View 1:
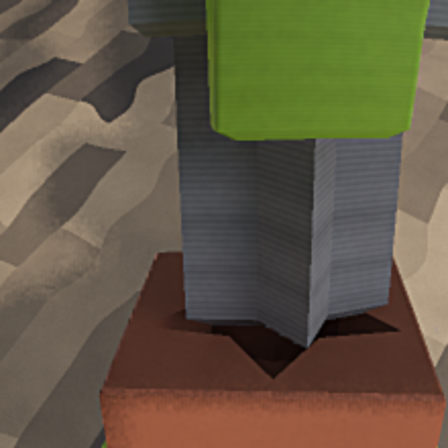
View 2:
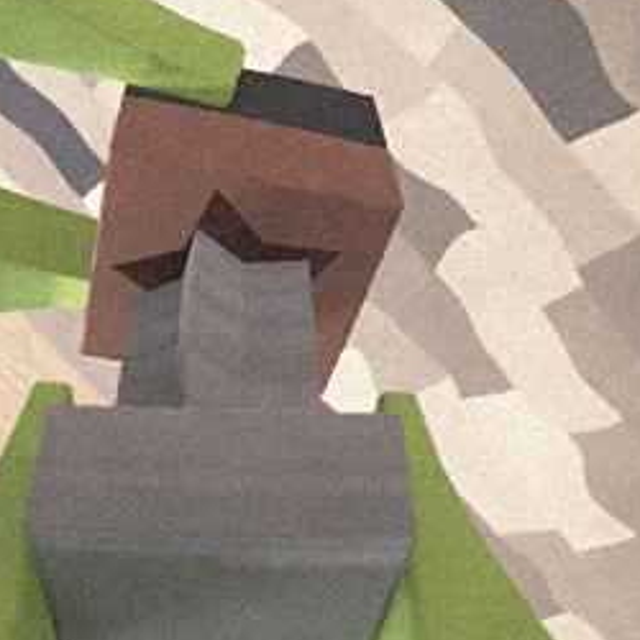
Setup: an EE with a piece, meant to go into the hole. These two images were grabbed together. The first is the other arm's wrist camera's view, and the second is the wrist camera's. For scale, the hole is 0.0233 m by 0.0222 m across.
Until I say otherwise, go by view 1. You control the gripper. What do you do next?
Roll the piece 11° clockwise, as seen from its tail end. Then push it straight in.
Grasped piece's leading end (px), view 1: (282, 307)
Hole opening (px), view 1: (274, 308)
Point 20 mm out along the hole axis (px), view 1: (276, 97)
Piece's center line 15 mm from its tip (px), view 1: (285, 152)
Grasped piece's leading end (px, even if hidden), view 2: (226, 294)
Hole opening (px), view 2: (229, 288)
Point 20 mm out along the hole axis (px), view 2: (224, 438)
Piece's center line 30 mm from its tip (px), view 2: (219, 543)
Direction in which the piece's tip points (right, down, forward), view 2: [0.06, -0.68, 0.73]
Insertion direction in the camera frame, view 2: [0.06, -0.68, 0.73]
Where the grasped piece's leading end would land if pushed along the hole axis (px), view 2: (226, 293)
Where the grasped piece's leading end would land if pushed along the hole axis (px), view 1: (282, 309)
